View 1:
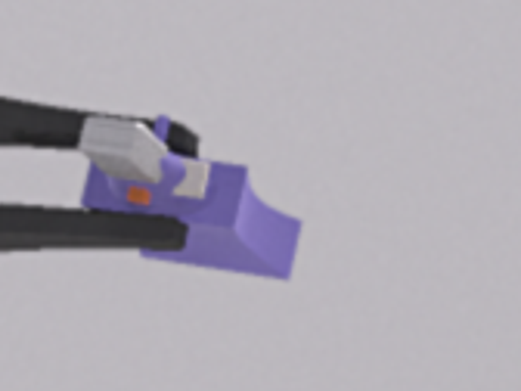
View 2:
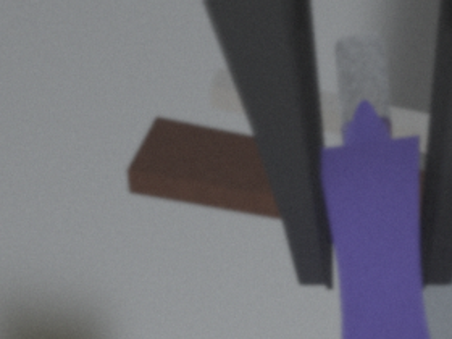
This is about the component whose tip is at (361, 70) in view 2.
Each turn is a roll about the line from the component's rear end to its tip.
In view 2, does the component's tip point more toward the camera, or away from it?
away
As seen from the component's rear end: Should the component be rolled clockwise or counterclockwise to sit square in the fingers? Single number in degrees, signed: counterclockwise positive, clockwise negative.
-4.0
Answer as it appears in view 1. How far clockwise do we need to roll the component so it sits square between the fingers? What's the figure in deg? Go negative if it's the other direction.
-4.0
